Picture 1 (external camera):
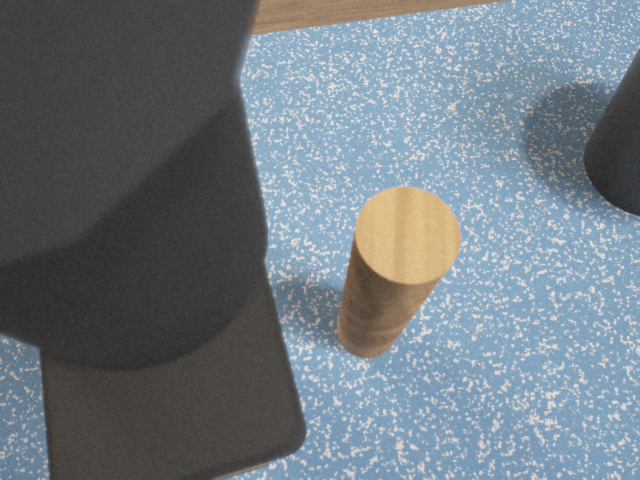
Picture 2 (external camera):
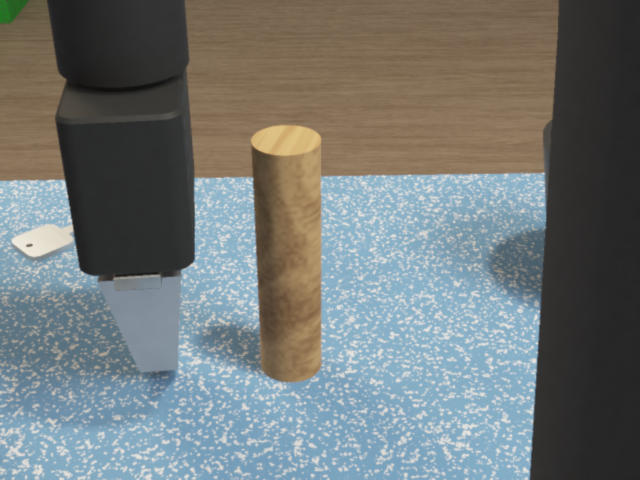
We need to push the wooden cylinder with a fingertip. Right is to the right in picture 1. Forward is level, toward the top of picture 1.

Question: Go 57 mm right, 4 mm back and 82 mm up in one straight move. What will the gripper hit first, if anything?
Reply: The wooden cylinder
